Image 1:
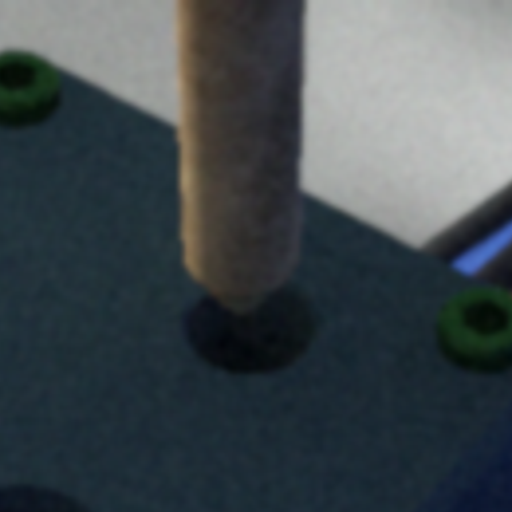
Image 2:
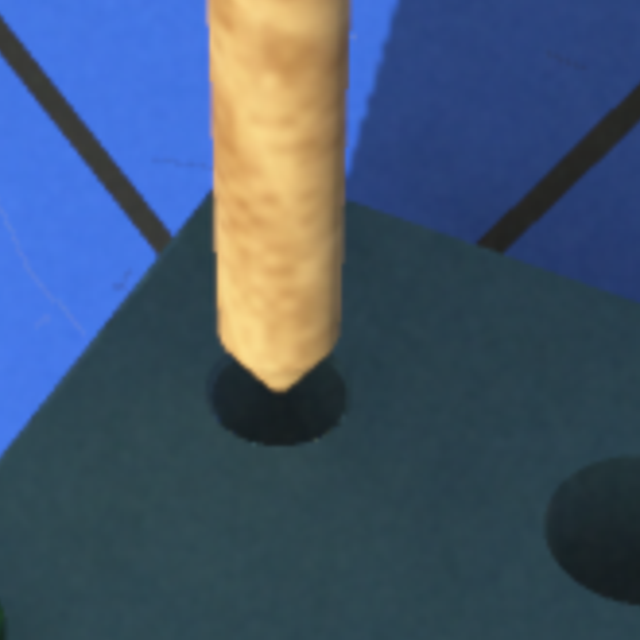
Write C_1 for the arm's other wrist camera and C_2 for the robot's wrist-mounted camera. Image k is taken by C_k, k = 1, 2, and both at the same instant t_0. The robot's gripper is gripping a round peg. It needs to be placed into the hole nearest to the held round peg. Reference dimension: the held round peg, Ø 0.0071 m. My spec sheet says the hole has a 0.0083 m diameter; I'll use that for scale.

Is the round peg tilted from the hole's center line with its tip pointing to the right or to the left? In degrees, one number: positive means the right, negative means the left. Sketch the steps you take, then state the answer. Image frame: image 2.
Tip at (279, 381)
20 mm back along its center line: (279, 88)
If it were straight, that would be at (279, 86)
The difference has a component of 0.1 px to the left
At about 19.32 px/mm, that's 0.1 / 19.32 = 0.0 mm
Its tail end leans asin(0.0 / 20) = 0° that way
Answer: 0
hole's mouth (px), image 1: (250, 322)
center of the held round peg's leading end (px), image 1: (242, 306)
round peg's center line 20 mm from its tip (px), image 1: (240, 27)
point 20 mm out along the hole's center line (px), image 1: (253, 48)
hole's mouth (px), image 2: (279, 390)
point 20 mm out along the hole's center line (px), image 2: (279, 100)
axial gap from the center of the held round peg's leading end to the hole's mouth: 1.2 mm
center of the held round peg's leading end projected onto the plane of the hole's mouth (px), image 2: (279, 397)
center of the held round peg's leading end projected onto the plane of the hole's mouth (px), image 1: (242, 321)
